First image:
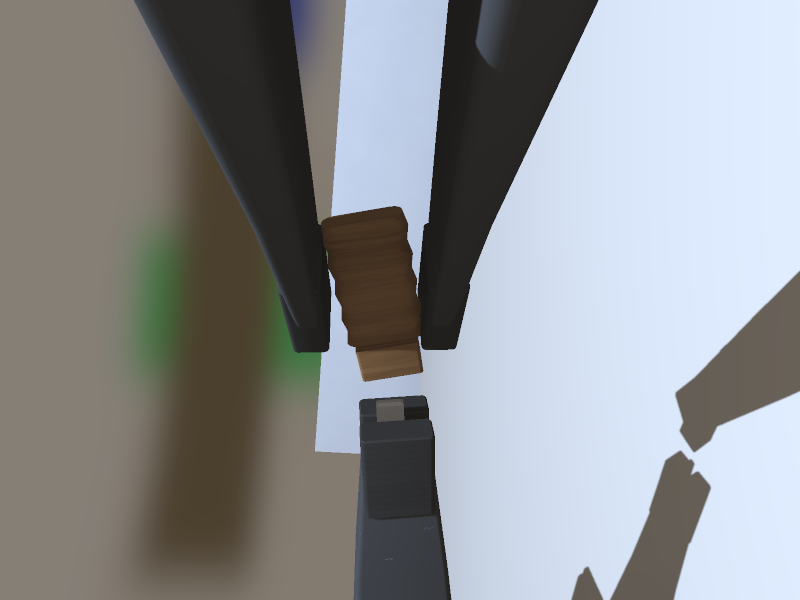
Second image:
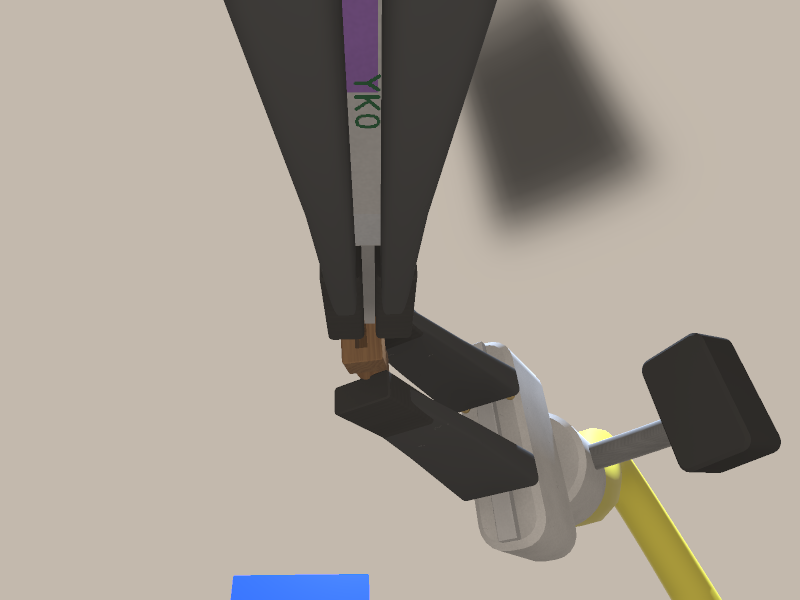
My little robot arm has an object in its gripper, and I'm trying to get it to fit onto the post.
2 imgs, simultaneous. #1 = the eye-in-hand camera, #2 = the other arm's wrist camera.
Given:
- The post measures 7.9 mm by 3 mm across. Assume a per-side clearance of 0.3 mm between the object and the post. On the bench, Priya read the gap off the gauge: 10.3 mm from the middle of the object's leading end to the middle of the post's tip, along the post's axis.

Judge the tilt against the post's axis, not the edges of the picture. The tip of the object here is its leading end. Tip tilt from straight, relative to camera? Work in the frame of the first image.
8° away from the camera.
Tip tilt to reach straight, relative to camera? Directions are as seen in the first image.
8° toward the camera.
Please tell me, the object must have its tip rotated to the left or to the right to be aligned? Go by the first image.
To the left.
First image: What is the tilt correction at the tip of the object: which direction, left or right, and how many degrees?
Left, 8°
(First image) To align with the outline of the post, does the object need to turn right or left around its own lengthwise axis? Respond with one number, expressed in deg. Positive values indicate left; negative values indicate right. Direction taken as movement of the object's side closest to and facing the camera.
-2
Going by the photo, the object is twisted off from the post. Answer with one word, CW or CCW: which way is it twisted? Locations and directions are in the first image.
CW
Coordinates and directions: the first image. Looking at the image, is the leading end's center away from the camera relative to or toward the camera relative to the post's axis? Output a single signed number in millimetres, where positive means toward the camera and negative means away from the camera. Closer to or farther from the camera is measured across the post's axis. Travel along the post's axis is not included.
-2.9
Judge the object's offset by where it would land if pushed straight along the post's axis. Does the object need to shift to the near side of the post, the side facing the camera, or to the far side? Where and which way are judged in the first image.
near
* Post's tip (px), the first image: [389, 400]
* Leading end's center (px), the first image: [392, 364]
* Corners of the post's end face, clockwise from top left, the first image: [378, 400], [400, 398], [400, 401], [378, 403]
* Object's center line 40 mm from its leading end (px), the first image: [366, 238]
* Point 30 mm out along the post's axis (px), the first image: [385, 305]
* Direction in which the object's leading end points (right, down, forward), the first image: [0.15, 0.83, 0.54]
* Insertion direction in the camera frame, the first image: [0.03, 0.91, 0.41]
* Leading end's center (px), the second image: [360, 334]
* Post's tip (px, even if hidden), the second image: [369, 312]
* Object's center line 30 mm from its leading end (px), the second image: [374, 364]
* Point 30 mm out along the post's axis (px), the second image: [370, 359]
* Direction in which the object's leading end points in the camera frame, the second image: [-0.10, -0.39, -0.92]
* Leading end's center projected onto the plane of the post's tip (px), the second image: [359, 316]
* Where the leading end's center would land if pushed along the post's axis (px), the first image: [393, 395]
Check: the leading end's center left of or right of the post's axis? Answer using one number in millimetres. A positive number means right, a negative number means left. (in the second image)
-2.9
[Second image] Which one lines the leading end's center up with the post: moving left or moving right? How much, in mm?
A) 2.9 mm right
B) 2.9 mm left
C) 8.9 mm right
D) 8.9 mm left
A
